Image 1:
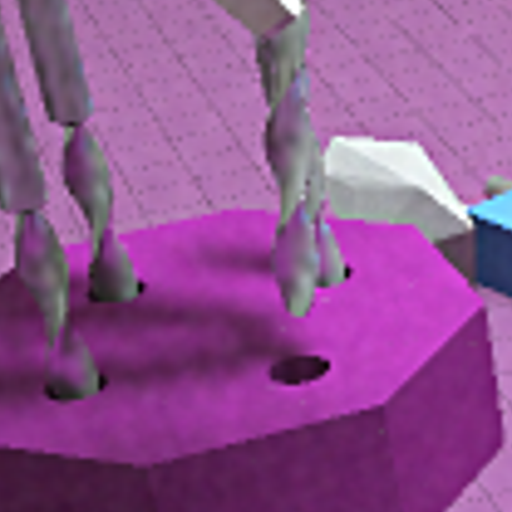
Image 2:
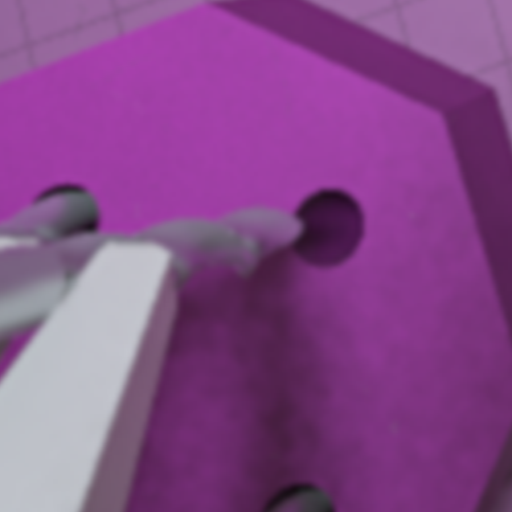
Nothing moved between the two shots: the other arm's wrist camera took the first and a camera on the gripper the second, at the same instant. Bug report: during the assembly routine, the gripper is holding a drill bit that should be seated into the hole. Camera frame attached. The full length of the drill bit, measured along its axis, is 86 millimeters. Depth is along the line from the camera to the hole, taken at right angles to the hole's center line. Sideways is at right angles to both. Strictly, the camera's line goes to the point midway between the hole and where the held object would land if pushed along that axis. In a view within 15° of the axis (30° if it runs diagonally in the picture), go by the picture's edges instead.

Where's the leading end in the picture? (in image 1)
(296, 306)
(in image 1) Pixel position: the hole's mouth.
(299, 369)
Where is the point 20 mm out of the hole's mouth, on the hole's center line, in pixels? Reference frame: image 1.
(270, 230)
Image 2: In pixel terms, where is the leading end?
(272, 236)
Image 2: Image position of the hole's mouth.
(327, 227)
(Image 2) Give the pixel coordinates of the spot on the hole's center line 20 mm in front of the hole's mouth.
(250, 274)
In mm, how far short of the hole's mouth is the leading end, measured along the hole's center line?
7.8 mm
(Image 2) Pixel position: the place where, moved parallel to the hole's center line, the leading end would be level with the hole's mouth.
(301, 220)
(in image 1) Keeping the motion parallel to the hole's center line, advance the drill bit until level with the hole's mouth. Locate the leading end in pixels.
(307, 359)
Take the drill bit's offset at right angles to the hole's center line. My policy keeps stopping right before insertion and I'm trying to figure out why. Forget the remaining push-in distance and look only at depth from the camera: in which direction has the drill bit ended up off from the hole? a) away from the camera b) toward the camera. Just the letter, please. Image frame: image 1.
a
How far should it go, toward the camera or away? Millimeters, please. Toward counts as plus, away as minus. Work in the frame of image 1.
+2.8 mm
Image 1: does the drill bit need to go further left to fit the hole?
yes
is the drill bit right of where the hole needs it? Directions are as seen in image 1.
yes
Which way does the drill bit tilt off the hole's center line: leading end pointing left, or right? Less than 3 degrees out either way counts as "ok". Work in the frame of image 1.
Left
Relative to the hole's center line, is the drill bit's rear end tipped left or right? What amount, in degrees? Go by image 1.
7.8 degrees right
